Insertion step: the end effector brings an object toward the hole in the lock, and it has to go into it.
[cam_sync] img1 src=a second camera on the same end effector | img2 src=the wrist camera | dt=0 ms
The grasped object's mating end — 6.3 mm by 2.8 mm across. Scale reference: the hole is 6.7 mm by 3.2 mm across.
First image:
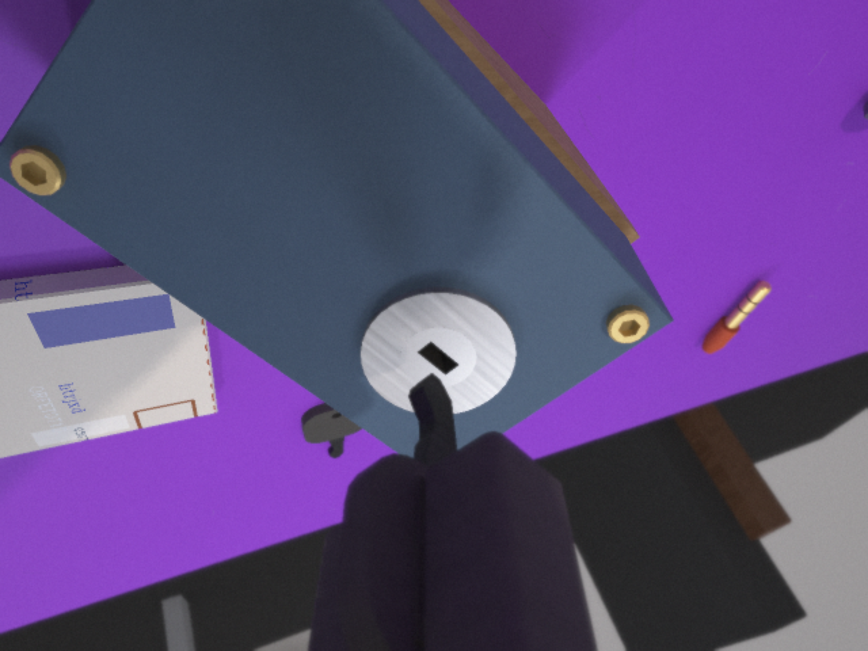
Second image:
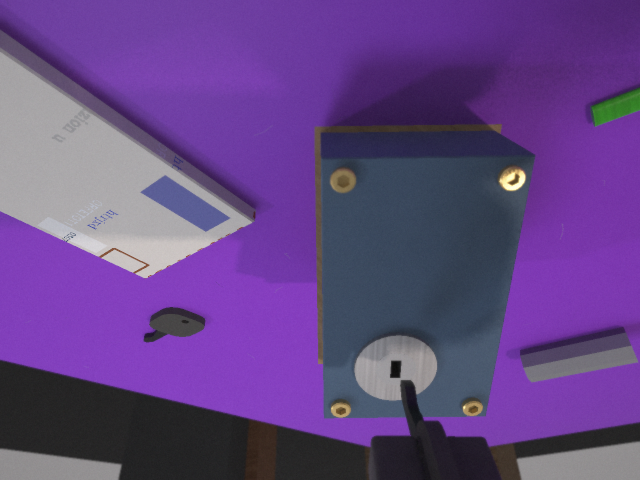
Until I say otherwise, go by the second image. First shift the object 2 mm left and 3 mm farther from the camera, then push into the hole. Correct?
Not yet. Tilt the object's tail end 2 degrees closer to the camera, pivoting on its tip. Then make that move, and push it straight in.
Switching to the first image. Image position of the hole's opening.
[438, 358]
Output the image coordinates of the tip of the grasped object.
[429, 381]
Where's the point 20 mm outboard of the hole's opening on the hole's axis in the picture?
[440, 449]
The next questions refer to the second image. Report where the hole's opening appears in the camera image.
[395, 369]
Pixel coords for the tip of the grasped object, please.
[405, 382]
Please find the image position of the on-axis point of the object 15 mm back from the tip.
[417, 425]
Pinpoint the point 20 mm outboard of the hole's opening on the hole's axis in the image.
[407, 420]
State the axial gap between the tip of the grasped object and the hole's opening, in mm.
9
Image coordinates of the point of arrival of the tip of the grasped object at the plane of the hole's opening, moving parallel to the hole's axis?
[400, 360]
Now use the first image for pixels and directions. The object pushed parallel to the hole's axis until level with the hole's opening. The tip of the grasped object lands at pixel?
[429, 343]
